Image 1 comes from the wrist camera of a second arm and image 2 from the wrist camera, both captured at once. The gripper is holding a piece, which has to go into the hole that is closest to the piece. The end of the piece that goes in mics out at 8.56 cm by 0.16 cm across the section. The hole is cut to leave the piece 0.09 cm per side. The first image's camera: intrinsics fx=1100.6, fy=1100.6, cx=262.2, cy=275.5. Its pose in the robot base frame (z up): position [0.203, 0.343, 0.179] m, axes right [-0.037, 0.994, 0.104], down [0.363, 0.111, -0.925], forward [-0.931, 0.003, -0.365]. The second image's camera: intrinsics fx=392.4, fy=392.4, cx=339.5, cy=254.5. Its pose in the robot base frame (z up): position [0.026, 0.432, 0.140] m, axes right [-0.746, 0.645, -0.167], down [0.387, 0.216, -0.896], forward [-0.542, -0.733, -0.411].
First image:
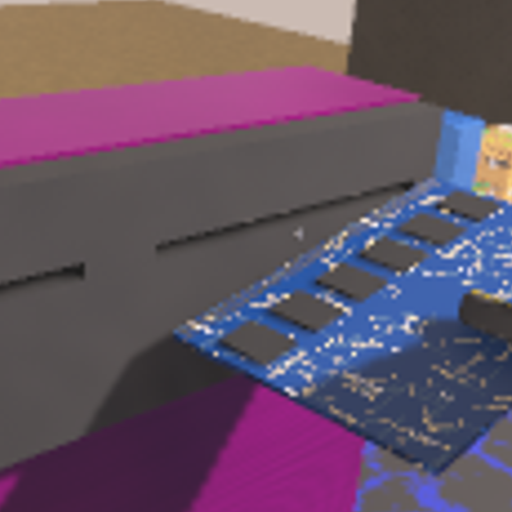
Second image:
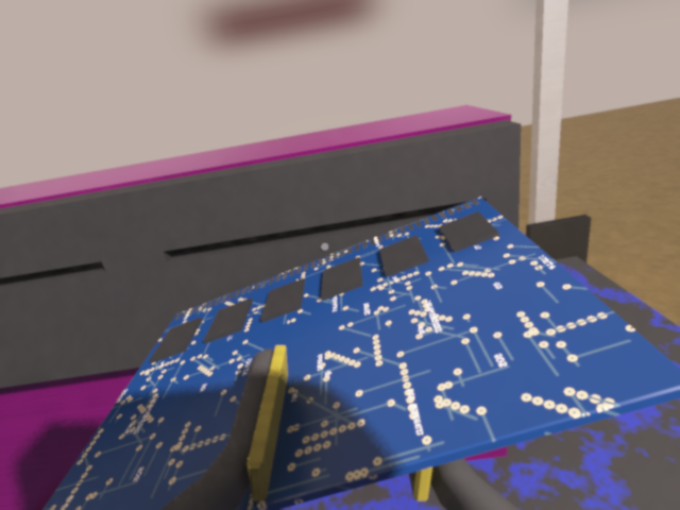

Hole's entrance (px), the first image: x=301, y=214
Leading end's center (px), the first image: x=315, y=249
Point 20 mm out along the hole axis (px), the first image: x=373, y=242
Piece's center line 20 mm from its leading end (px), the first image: x=388, y=278
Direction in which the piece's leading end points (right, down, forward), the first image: [-0.73, -0.32, 0.61]
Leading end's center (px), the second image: x=319, y=261
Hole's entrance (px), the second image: x=321, y=231
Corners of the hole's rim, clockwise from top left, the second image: x=164, y=251, x=484, y=198, x=484, y=210, x=168, y=262
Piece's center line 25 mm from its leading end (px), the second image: x=313, y=315
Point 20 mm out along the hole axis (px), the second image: x=319, y=263
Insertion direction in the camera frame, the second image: [-0.01, -0.41, 0.91]
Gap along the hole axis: 6 mm
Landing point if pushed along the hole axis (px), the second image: x=320, y=251
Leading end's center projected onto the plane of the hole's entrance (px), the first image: x=294, y=240

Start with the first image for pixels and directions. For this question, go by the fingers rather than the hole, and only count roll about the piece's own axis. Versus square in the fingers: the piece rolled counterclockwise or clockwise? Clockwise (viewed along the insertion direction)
Counterclockwise

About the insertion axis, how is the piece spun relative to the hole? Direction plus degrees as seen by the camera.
CCW 13.3°

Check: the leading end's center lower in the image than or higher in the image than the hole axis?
Lower
